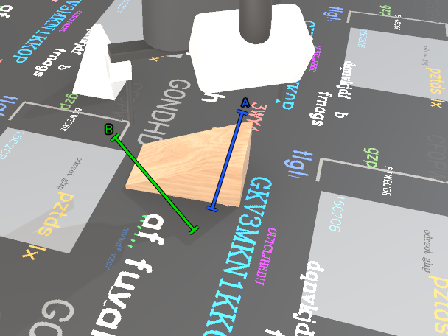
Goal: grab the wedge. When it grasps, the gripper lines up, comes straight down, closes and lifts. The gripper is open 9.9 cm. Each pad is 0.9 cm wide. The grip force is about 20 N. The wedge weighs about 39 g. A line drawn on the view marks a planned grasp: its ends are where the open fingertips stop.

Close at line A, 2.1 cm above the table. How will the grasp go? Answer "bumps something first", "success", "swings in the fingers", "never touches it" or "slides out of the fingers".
success
